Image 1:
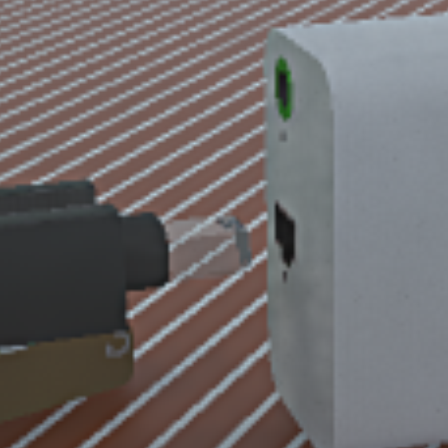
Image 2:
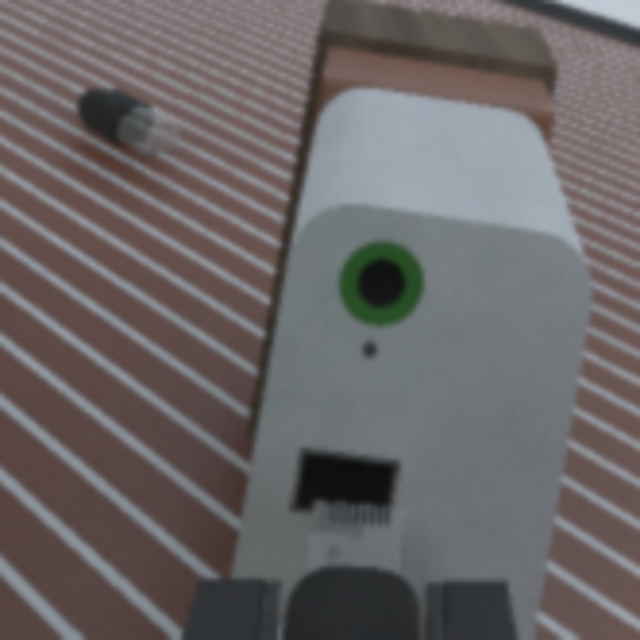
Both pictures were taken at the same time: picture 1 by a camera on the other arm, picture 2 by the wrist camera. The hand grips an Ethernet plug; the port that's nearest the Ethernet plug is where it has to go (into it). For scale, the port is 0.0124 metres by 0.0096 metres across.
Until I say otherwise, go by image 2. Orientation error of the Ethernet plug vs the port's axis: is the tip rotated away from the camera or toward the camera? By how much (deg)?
0°
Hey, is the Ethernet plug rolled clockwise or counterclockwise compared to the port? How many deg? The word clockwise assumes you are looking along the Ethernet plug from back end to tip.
3° counterclockwise
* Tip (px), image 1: [242, 240]
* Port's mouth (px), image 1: [285, 231]
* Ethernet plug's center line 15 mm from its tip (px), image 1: [161, 249]
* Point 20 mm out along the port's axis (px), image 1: [178, 243]
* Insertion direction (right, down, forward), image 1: [0.97, -0.11, 0.22]
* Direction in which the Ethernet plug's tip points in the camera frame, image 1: [0.97, -0.11, 0.22]
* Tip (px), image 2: [357, 530]
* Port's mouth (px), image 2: [345, 485]
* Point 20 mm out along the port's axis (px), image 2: [337, 593]
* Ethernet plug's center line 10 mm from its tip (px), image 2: [354, 586]
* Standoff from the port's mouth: 8.6 mm
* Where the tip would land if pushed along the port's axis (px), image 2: [359, 487]
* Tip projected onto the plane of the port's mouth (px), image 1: [288, 235]
